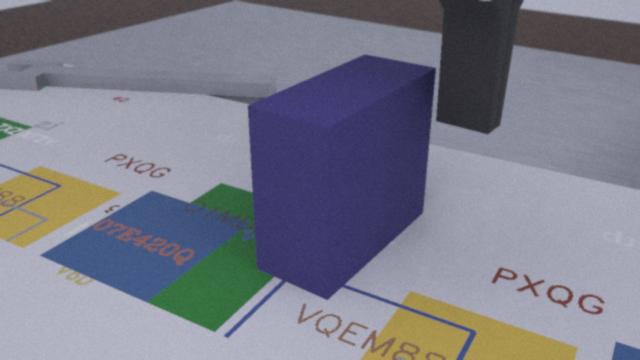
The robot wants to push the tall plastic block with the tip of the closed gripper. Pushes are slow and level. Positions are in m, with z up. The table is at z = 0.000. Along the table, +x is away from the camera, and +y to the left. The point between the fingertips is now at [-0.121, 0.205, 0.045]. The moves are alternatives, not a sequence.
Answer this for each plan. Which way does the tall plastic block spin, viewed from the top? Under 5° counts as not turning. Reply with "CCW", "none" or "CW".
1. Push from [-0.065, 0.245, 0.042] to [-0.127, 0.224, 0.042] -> CW
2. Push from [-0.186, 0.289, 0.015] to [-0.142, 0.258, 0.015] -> none
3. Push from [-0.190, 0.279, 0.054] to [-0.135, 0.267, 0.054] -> CW
